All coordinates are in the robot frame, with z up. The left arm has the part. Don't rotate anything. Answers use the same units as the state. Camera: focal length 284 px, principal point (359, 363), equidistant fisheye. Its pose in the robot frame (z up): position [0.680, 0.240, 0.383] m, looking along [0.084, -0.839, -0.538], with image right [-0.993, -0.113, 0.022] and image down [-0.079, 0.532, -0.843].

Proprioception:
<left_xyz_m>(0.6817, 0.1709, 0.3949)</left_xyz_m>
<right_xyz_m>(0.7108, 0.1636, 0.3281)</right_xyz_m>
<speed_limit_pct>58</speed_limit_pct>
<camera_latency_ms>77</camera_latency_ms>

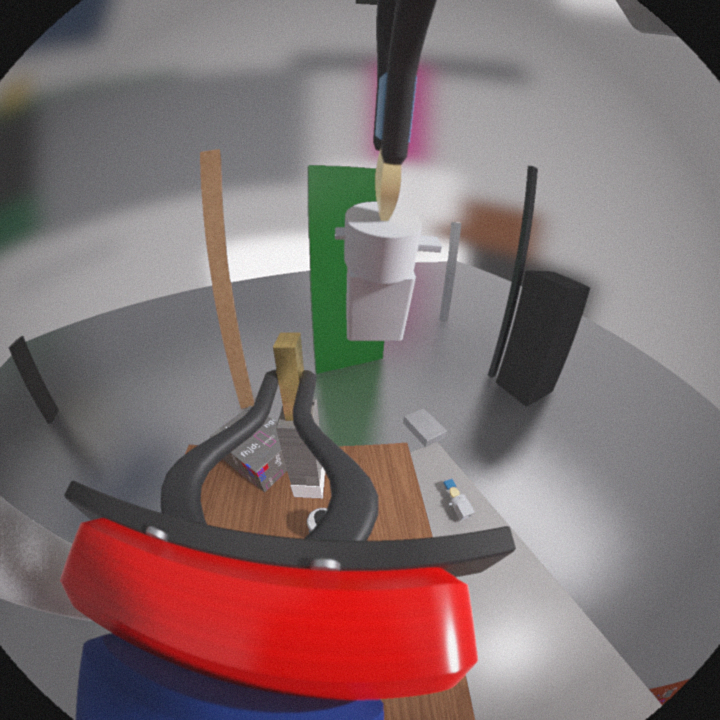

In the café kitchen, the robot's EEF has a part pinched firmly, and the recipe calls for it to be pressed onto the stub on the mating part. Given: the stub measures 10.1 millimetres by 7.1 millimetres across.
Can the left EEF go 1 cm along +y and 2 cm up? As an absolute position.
(0.6817, 0.1809, 0.4149)
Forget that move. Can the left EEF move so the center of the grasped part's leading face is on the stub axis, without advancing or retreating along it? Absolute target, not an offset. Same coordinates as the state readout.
(0.7084, 0.1790, 0.3949)
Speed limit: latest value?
58%
